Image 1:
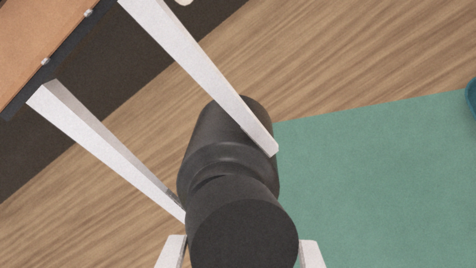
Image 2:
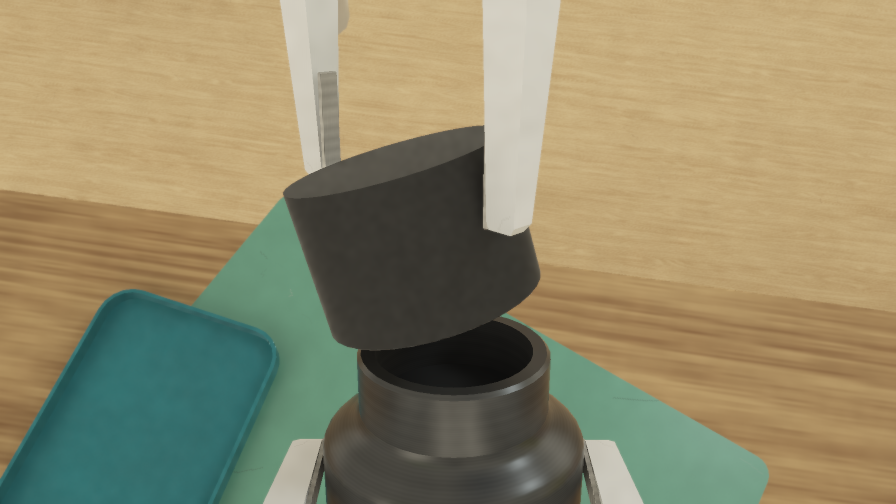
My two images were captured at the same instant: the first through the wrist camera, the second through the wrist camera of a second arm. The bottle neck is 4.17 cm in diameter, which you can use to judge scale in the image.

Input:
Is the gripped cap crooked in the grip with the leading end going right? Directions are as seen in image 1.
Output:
no
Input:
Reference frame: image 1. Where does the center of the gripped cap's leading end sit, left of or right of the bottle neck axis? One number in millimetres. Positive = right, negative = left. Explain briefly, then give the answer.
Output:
Leading end at [232, 219], bottle neck at [225, 209]
Gap along the axis ≈ 10.7 mm
Pushed straight on, it lands at [233, 207]
Its miss has a component of 7.5 px right
Scale that way ≈ 1.96 px/mm
Offset = 7.5 / 1.96 = 3.8 mm
Answer: 3.8
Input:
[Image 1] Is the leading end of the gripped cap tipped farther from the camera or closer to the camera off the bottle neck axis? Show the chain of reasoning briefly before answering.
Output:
Leading end at [232, 219]
30 mm back along its center line: [245, 249]
If it were straight, that would be at [229, 260]
The difference has a component of 10.1 px closer to the camera
At about 1.96 px/mm, that's 10.1 / 1.96 = 5.2 mm
Its rear end leans asin(5.2 / 30) = 10° that way, so its leading end points farther from the camera
Answer: farther
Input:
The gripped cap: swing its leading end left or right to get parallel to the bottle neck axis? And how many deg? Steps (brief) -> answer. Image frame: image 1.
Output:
Leading end at [232, 219]
30 mm back along its center line: [245, 249]
If it were straight, that would be at [229, 260]
The difference has a component of 15.2 px right
At about 2.4 px/mm, that's 15.2 / 2.4 = 6.3 mm
Its rear end leans asin(6.3 / 30) = 12° that way, so its leading end points left
Answer: right, 12°
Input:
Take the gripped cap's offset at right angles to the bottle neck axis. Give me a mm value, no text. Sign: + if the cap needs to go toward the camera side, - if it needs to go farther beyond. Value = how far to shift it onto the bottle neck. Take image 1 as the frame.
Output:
-1.8
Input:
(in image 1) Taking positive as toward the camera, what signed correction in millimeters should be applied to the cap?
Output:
-1.8 mm
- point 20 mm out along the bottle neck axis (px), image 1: [222, 233]
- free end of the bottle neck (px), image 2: [453, 348]
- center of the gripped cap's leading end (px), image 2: [435, 299]
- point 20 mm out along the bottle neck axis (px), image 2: [453, 261]
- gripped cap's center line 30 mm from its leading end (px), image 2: [394, 165]
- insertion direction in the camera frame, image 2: [0.00, 0.94, 0.34]
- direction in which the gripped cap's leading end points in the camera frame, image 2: [0.27, 0.92, 0.28]
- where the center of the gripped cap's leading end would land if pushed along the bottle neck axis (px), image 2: [435, 344]
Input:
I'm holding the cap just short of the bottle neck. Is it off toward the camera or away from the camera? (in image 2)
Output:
It's off away from the camera.
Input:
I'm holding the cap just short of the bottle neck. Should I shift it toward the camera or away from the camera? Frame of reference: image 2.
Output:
I should shift it toward the camera.
